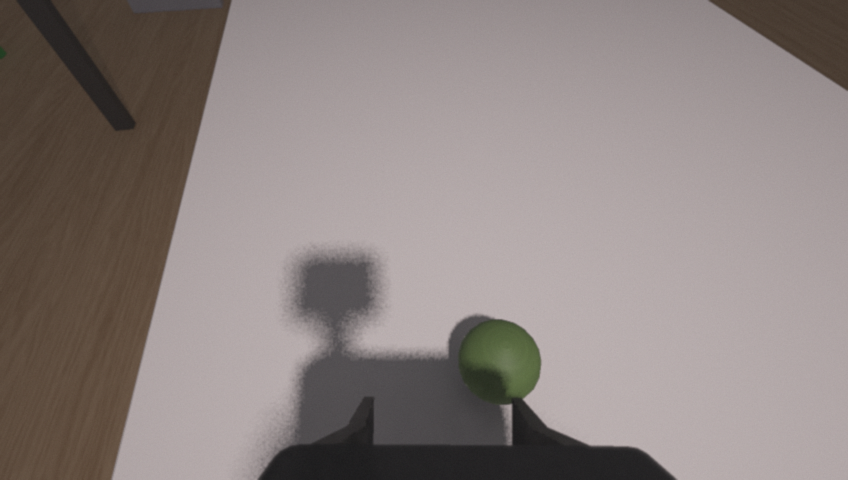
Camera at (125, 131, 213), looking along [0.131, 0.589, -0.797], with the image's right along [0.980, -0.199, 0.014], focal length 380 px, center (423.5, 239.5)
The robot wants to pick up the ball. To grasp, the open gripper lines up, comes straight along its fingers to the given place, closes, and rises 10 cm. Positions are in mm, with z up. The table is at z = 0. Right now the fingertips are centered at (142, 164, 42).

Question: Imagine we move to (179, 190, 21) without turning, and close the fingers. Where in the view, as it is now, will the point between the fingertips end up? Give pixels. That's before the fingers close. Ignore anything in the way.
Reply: (499, 360)

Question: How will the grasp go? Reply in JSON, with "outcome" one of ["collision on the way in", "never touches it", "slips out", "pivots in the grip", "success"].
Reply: {"outcome": "success"}
